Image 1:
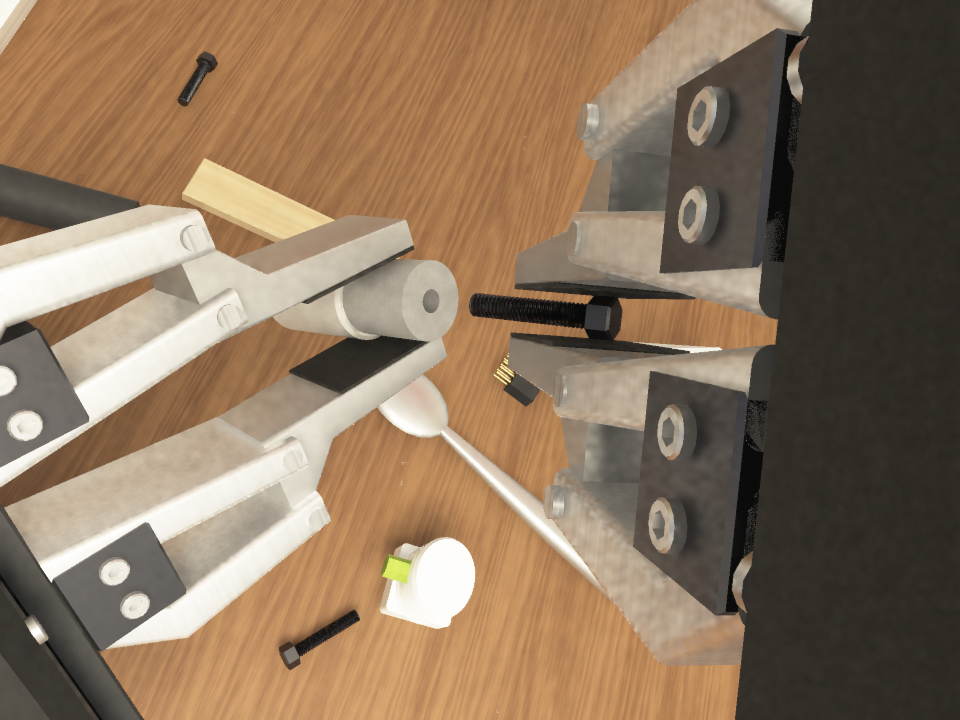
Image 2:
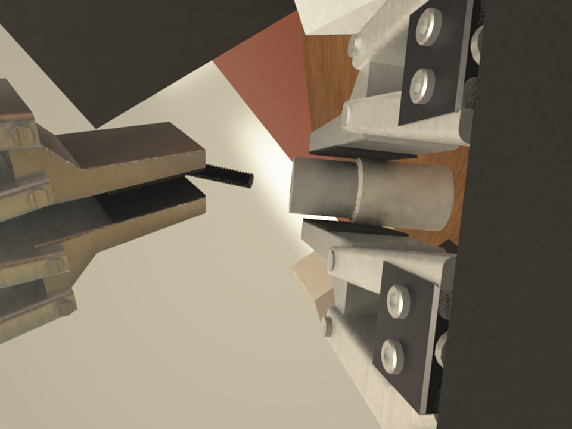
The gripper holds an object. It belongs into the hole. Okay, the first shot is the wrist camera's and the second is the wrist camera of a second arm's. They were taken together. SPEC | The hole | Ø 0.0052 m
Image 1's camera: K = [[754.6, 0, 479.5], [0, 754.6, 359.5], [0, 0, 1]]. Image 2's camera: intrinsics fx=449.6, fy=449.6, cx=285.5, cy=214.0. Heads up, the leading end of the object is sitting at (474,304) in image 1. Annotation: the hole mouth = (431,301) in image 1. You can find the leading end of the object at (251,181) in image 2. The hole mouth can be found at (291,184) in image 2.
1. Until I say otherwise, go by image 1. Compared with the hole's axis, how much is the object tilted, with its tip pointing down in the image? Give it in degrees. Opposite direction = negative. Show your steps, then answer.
Tip at (474,304)
30 mm back along its center line: (614,319)
If it were straight, that would be at (600,315)
The difference has a component of 3.1 px down in the image
At about 5.47 px/mm, that's 3.1 / 5.47 = 0.6 mm
Its rear end leans asin(0.6 / 30) = 1° that way, so its tip points up in the image
So: -1

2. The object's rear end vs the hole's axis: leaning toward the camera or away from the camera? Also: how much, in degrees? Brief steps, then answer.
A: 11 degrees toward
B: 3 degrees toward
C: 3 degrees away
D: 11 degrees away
If it were straight, the object would be seen about 50° from end-on
It's seen about 61° from end-on
Its rear end leans 61 - 50 = 11° away from the camera, so its tip points toward the camera
So: D

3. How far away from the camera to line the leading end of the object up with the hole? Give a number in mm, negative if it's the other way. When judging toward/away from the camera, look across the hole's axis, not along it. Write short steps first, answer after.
Image 1: tip at (474,304), hole at (431,301)
Image 2: tip at (251,181), hole at (291,184)
Let g be the gap along the axis, d the offset away from image 1's camera, and s the offset downward in image 1
s ≈ 0.0 mm
In image 1 it looks 8.9 mm out along the axis: 0.72 g + 0.69 d = 8.9
In image 2 it looks 12.3 mm out along the axis: 1.0 g + 0.04 d - 0.02 s = 12.3
Solving: g = 12.3 mm, d = 0.1 mm
So: -0.1
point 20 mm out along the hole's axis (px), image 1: (503,307)
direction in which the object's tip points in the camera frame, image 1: [-0.87, -0.13, 0.47]
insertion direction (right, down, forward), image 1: [-0.76, -0.11, 0.64]
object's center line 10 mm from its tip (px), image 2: (220,174)
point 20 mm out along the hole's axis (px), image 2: (226,178)
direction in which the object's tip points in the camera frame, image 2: [0.97, 0.21, -0.12]
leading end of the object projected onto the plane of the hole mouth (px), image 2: (291,184)
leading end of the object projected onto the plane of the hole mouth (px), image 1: (431,300)
